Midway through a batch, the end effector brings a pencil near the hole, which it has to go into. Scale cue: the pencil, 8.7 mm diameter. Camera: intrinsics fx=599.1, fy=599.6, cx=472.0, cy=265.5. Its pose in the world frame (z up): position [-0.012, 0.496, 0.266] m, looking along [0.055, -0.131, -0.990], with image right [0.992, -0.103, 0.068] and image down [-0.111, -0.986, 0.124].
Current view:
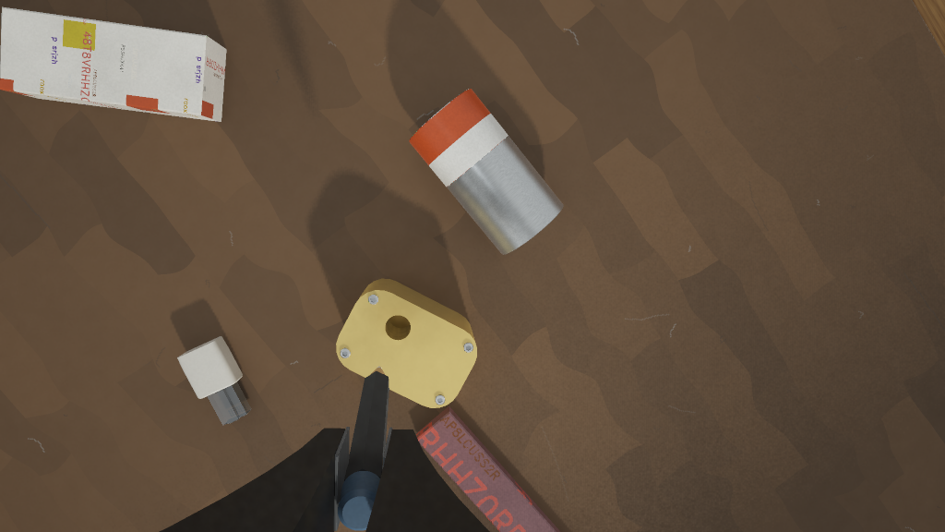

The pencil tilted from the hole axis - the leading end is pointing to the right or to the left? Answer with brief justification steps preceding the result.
Leading end at (379, 367)
50 mm back along its center line: (371, 422)
If it were straight, that would be at (363, 421)
The difference has a component of 8.6 px to the right
At about 3.77 px/mm, that's 8.6 / 3.77 = 2.3 mm
Its rear end leans asin(2.3 / 50) = 3° that way, so its leading end points to the left
Final answer: Left
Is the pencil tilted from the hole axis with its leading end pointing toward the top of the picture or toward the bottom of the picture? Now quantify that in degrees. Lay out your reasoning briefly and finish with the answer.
Leading end at (379, 367)
50 mm back along its center line: (371, 422)
If it were straight, that would be at (363, 421)
The difference has a component of 0.8 px toward the bottom of the picture
At about 3.59 px/mm, that's 0.8 / 3.59 = 0.2 mm
Its rear end leans asin(0.2 / 50) = 0° that way
Final answer: 0°
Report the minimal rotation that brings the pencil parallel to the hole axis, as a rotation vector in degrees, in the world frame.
[-1, -3, 0]
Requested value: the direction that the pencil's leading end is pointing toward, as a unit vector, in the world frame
[-0.05, 0.01, -1.00]
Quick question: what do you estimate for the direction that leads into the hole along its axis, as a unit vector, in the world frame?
[0.00, 0.00, -1.00]
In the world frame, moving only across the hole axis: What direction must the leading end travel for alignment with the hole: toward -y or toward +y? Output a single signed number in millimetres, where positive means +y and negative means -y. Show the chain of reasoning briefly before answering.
Move to the right ≈ 5.0 mm, along [0.99, -0.10, 0.00]
Move toward the bottom of the picture ≈ -7.2 mm, along [-0.10, -0.99, 0.00]
y: 5.0 × -0.1 + -7.2 × -0.99 = 6.6 mm
Final answer: 6.6
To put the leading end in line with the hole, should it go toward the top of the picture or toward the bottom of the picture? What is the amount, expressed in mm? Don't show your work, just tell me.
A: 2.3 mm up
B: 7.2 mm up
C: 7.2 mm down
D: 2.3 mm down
B
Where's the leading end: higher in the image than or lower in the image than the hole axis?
Lower
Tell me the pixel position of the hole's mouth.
(397, 327)
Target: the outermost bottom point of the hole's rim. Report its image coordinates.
(398, 340)
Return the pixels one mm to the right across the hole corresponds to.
2.5
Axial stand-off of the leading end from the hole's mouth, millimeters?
Unclear when looking along the axis: roughly 22 to 47 mm. A look from the side would help.
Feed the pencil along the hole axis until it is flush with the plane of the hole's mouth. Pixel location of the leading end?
(385, 345)
